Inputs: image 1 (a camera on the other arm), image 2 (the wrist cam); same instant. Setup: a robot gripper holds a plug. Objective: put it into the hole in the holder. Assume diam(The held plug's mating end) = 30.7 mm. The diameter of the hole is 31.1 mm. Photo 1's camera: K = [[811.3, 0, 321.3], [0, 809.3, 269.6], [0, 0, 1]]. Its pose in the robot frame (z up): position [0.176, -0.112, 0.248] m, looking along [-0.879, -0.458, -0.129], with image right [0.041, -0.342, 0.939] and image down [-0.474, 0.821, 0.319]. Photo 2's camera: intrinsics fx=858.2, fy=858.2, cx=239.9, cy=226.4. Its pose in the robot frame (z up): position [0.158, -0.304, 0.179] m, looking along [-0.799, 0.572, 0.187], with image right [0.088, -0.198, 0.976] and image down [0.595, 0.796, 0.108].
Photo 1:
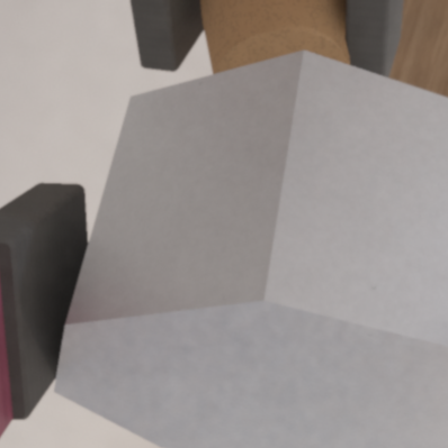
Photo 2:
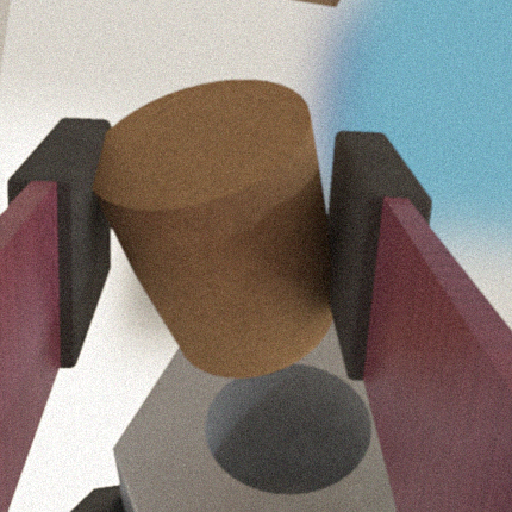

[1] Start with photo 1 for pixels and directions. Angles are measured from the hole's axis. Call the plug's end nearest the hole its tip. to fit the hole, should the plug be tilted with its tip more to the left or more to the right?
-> left
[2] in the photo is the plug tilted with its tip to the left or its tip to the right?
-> right
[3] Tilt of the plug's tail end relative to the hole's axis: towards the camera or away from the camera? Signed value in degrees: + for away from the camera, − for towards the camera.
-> +2
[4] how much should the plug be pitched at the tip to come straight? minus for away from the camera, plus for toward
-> -2°
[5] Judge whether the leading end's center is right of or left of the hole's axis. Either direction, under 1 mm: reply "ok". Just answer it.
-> Left
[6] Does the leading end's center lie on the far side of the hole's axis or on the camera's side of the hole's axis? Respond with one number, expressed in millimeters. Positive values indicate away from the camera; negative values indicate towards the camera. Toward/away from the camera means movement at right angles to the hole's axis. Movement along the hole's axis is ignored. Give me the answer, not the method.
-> -1.4
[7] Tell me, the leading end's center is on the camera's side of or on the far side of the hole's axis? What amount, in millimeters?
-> Camera's side, 1.4 mm
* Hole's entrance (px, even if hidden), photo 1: [291, 215]
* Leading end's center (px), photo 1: [283, 80]
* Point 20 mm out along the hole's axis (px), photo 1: [304, 128]
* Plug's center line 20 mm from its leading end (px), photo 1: [276, 7]
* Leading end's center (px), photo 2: [254, 317]
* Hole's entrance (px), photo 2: [287, 424]
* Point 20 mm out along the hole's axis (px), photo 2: [286, 347]
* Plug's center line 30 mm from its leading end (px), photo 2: [206, 168]
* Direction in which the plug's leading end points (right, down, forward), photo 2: [0.24, 0.77, 0.59]
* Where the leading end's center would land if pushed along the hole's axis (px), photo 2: [259, 434]
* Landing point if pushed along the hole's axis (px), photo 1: [261, 206]
